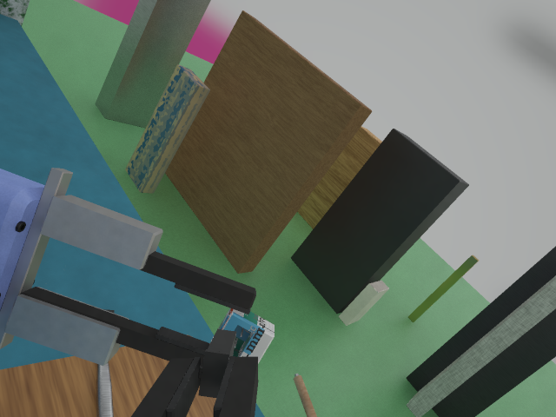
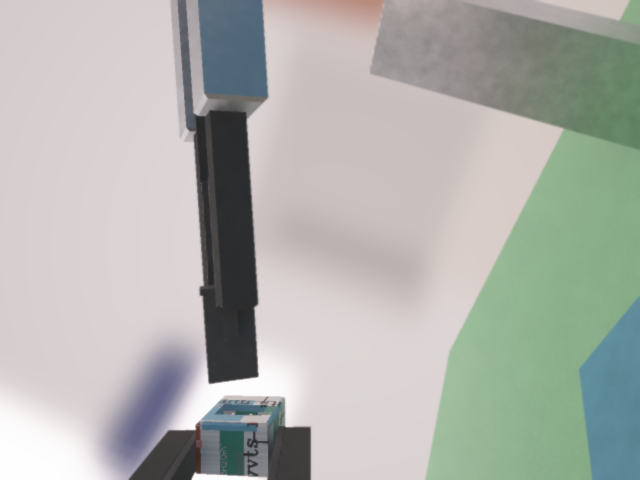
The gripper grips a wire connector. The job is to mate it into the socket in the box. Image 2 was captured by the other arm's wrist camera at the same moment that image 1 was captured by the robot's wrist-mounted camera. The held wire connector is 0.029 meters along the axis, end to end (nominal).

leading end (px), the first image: (224, 346)
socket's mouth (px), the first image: (237, 342)
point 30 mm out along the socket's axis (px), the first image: (230, 373)
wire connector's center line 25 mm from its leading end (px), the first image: (215, 370)
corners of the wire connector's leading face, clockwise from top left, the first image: (217, 328), (236, 331), (231, 364), (212, 362)
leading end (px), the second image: (233, 377)
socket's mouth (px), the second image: (241, 409)
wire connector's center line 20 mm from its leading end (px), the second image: (229, 313)
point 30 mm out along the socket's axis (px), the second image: (240, 317)
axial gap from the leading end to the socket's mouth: 1.24 cm
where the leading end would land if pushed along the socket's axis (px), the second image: (234, 416)
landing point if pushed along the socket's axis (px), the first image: (228, 336)
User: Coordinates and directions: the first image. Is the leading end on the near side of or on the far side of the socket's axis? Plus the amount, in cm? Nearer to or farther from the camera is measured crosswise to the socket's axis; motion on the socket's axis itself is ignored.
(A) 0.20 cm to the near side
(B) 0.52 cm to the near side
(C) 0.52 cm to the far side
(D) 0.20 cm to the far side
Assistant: A
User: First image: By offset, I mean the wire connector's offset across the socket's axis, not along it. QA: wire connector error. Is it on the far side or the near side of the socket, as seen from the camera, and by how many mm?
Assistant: Near side, 2.0 mm
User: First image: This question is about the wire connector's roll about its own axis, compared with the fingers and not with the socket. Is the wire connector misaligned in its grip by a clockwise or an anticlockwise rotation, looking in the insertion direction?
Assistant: Clockwise
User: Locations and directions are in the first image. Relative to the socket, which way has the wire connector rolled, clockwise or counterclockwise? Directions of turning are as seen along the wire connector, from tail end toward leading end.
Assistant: counterclockwise
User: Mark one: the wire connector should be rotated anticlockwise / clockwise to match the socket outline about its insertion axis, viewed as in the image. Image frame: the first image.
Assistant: clockwise
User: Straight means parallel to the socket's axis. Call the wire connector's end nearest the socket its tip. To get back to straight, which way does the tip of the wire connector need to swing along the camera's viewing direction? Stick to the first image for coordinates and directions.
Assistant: Toward the camera
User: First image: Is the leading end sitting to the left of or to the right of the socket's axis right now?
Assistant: left
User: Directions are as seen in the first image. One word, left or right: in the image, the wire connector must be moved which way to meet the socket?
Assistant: right
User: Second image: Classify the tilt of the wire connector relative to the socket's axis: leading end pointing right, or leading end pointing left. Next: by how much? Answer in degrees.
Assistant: right, 2.6 degrees
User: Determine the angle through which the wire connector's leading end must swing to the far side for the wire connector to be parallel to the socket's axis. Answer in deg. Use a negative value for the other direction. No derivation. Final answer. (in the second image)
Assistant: -0.7
